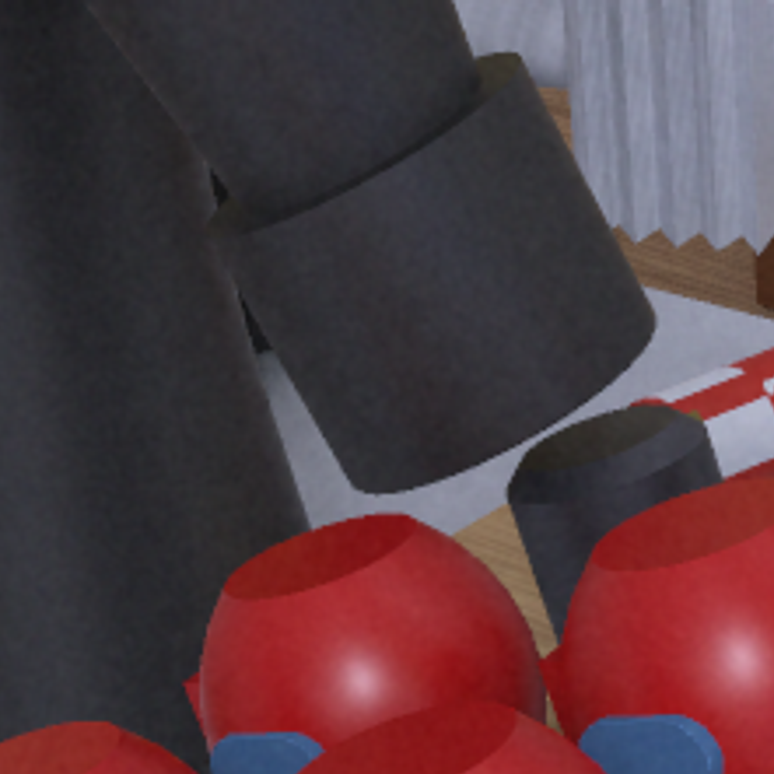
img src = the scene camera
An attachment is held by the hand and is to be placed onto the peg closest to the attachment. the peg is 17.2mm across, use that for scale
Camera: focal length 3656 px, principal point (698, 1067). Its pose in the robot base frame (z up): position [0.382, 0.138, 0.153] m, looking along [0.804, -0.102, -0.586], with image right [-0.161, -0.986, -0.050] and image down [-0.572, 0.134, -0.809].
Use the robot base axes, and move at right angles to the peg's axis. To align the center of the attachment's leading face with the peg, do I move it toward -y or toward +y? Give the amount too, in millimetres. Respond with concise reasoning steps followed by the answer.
Move to the right ≈ 6.3 mm, along [0.02, -0.97, 0.22]
Move away from the viewer ≈ -0.9 mm, along [0.98, -0.03, -0.20]
y: 6.3 × -0.97 + -0.9 × -0.03 = -6.1 mm
Answer: 6.1 mm -y

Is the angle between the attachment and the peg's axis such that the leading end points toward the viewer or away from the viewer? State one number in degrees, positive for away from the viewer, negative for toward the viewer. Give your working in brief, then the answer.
If it were straight, the attachment would be seen about 76° from end-on
It's seen about 75° from end-on
Its rear end leans 76 - 75 = 1° toward the viewer, so its leading end points away from the viewer
Answer: +1

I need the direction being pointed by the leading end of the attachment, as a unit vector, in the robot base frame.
[-0.18, -0.38, -0.91]

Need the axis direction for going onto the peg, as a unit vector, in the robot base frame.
[-0.20, -0.22, -0.95]

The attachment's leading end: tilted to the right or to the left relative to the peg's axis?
Right

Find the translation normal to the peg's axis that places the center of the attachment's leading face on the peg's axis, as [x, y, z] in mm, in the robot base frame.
[-0.7, -6.1, 1.6]

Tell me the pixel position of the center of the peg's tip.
(598, 437)

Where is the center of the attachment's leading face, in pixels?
(503, 401)

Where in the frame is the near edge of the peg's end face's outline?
(605, 458)

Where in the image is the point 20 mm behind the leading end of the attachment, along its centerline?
(382, 180)

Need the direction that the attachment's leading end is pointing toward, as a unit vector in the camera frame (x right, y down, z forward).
[0.45, 0.78, 0.42]

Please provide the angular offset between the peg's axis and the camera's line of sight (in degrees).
75

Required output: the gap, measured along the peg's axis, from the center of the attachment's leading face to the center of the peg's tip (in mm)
5.1

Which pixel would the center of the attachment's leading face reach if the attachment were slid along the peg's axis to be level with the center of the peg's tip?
(524, 459)
